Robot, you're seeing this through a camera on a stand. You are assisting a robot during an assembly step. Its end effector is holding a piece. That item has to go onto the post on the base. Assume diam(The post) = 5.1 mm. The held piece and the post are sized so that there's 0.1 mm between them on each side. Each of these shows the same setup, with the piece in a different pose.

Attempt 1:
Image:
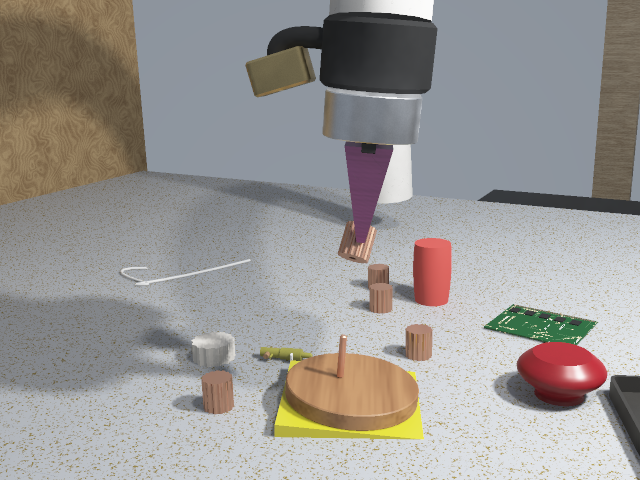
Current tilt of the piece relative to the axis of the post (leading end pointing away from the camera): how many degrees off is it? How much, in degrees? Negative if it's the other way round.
-30

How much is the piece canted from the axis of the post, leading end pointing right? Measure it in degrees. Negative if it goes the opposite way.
-11

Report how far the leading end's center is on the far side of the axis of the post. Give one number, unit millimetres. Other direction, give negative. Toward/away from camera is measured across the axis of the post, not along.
0

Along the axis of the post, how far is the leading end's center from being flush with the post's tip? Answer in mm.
57 mm

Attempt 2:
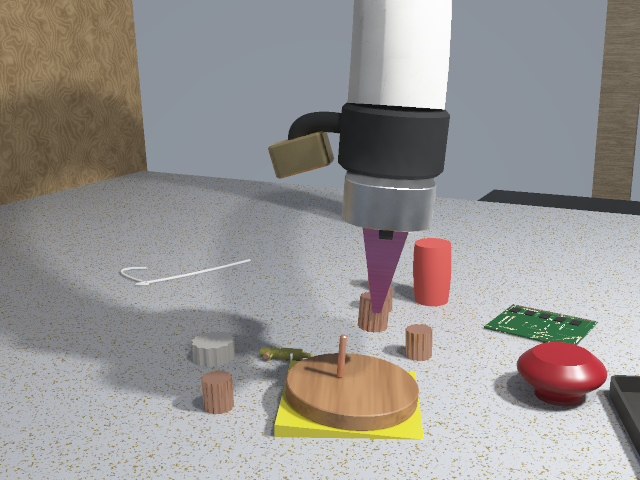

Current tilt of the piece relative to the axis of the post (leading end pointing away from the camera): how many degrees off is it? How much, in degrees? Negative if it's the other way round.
0

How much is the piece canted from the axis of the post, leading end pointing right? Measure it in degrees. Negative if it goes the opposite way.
0

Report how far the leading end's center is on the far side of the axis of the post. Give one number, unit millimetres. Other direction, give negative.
+21

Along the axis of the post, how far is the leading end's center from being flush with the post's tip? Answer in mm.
0 mm

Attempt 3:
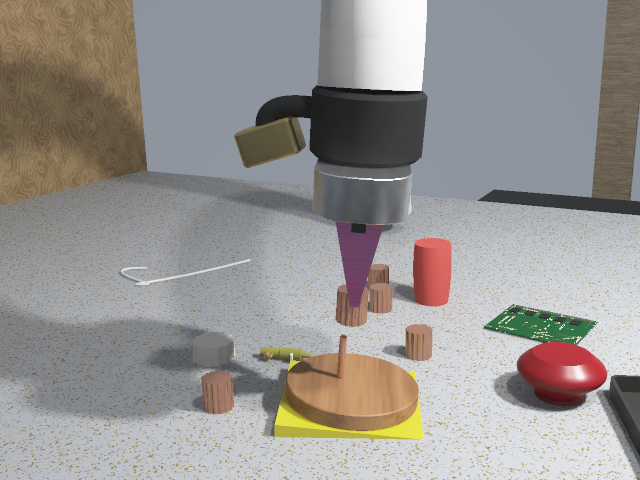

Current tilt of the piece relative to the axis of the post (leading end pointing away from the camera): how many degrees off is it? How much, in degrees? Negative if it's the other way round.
+3

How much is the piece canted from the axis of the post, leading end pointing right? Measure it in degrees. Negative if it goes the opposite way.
+1

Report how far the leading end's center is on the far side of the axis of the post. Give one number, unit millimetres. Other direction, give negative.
-3

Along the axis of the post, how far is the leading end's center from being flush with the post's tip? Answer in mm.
13 mm

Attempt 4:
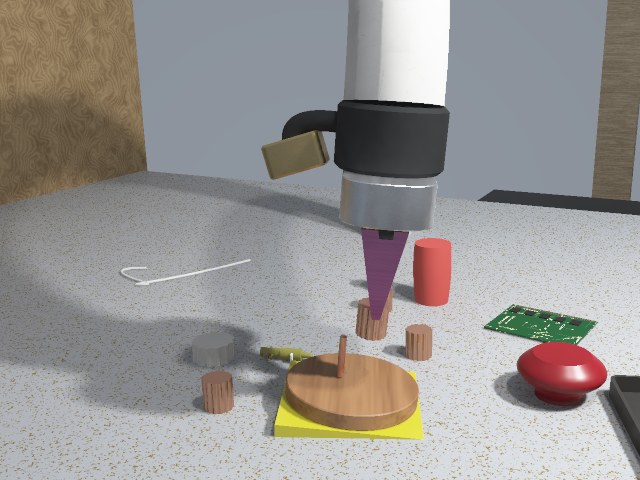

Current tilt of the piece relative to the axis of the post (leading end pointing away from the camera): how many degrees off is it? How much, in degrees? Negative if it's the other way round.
+3

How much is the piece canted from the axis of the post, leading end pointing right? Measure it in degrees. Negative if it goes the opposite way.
-1

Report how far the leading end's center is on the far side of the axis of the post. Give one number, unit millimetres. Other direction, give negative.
0

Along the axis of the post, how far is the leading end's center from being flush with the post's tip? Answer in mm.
3 mm

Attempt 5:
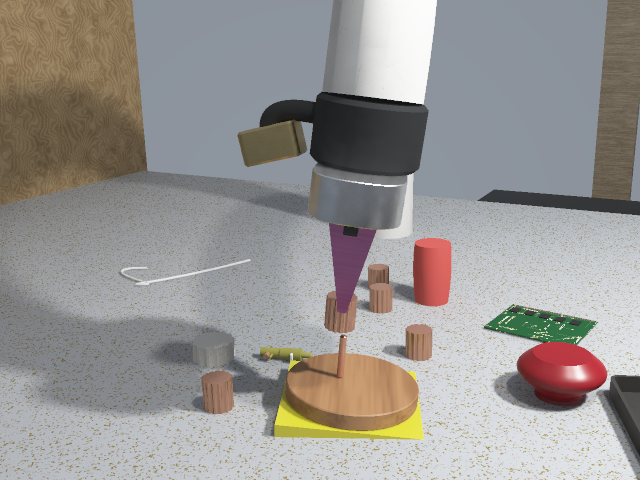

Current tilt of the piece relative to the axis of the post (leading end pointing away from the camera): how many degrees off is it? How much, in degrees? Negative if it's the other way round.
+2

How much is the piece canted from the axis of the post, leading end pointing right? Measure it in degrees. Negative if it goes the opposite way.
0

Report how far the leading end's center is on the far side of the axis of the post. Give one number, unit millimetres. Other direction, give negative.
0

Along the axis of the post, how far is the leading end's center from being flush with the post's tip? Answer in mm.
6 mm

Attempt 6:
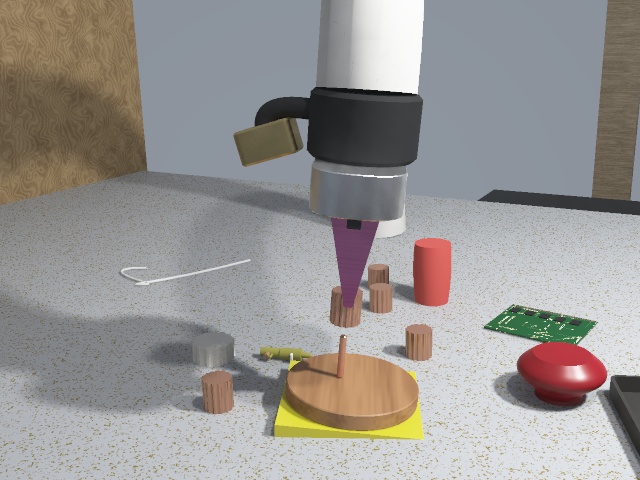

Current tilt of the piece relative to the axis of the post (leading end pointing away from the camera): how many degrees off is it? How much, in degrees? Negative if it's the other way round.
0

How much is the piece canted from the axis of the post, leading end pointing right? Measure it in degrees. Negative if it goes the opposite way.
0

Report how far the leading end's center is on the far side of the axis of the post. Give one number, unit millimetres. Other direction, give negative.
0

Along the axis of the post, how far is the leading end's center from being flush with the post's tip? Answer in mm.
10 mm
